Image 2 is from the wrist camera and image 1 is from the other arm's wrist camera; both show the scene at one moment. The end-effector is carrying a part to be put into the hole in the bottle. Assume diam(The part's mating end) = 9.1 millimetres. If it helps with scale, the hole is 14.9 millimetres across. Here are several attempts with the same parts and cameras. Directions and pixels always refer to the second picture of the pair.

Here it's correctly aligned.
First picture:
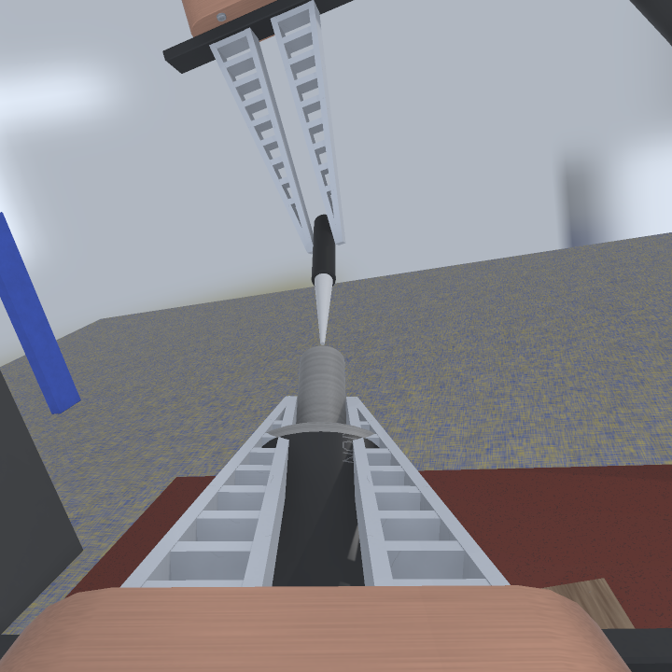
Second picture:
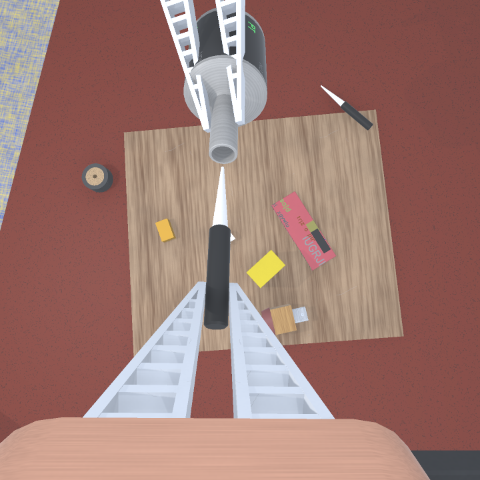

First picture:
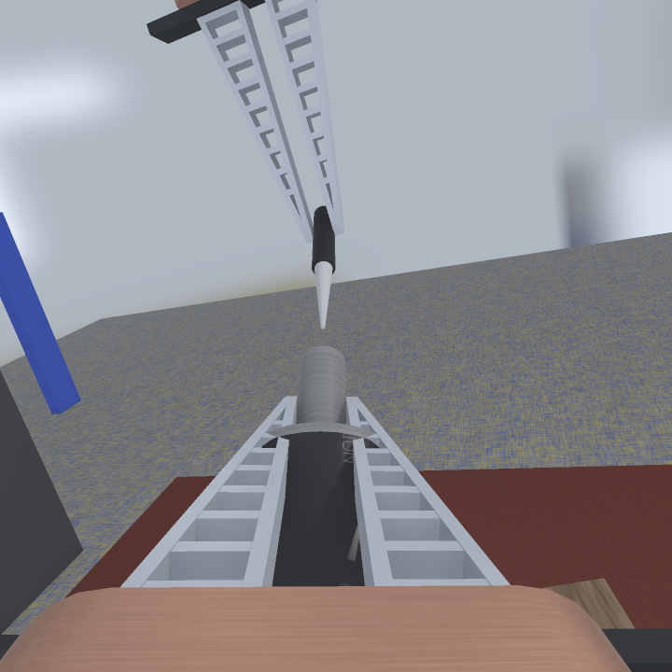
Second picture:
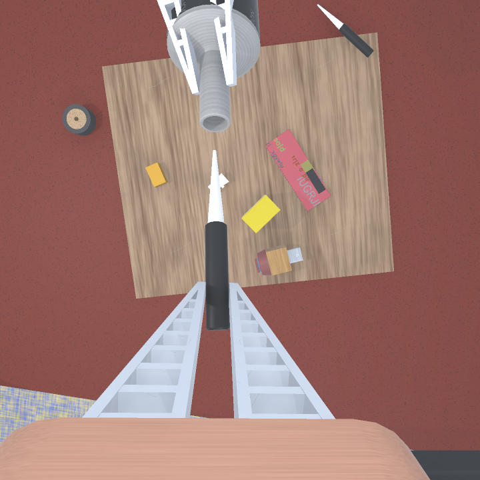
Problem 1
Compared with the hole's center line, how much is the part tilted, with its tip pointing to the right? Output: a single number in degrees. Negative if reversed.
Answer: 0

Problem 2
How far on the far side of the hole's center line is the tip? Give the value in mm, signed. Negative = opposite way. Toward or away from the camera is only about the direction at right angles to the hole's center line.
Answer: -1.5

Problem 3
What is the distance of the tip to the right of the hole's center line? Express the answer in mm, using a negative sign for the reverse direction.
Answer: -0.6

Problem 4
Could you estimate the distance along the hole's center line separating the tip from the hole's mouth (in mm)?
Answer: 19.2 mm

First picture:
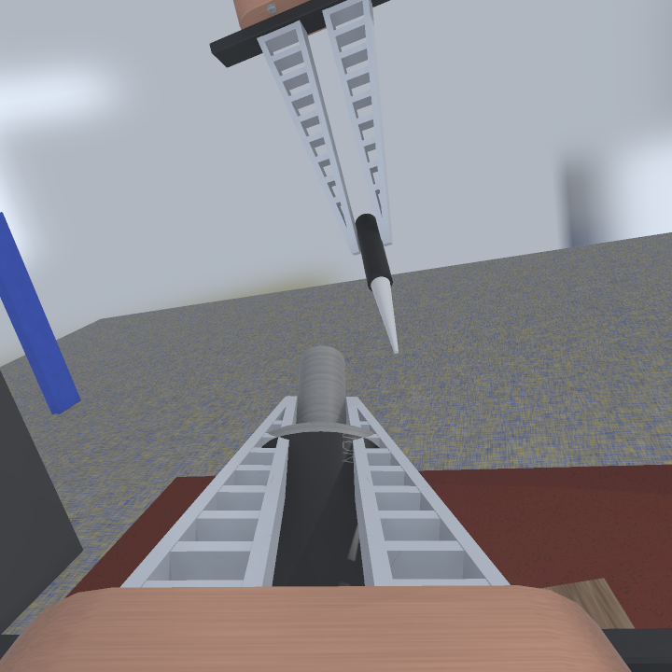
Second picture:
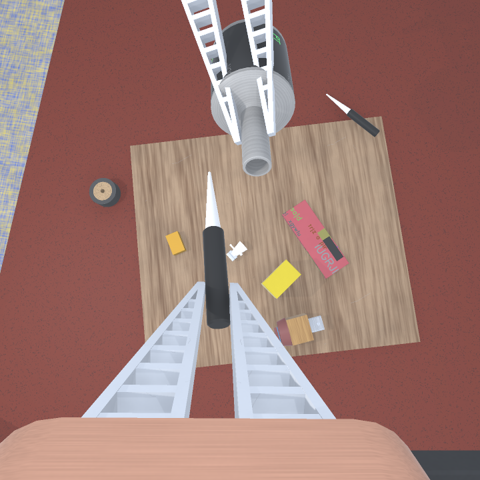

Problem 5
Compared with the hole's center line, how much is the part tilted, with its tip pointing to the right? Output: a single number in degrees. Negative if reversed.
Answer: -4

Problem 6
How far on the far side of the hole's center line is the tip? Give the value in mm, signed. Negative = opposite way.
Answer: 4.1

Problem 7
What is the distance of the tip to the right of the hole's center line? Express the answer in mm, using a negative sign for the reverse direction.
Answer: -30.2

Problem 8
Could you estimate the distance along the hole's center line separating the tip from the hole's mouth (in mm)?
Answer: 0.2 mm

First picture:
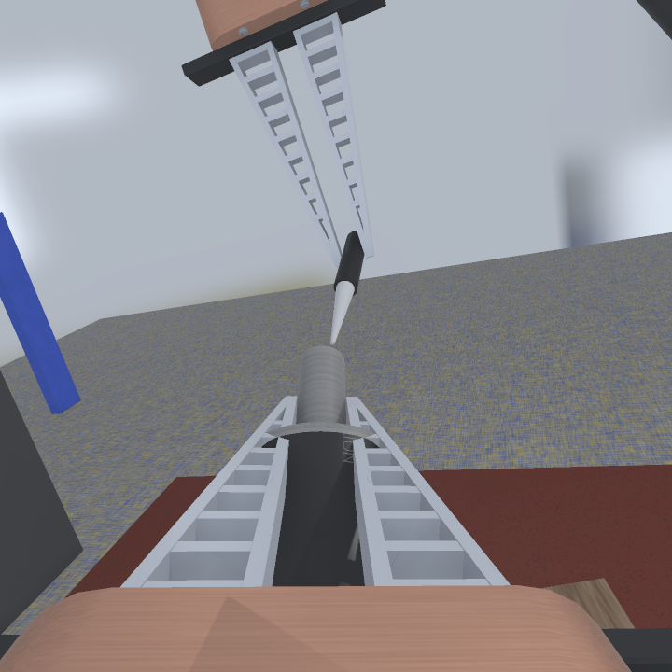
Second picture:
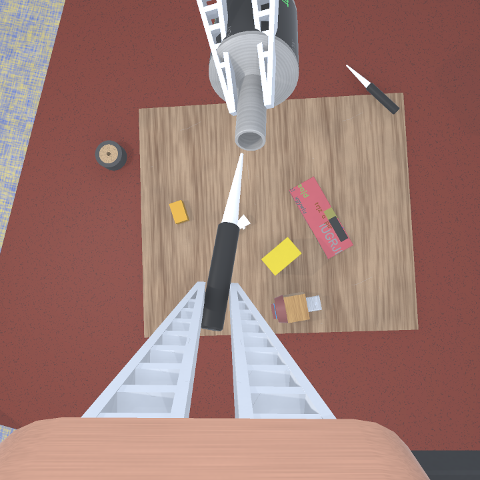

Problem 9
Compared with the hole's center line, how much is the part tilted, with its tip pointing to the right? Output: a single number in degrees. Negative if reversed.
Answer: 6

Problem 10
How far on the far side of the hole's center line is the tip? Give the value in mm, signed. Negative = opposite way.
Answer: 0.3

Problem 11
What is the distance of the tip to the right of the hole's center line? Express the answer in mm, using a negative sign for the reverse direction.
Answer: -4.4

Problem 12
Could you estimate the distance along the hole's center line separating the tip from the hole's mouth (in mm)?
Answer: 9.8 mm
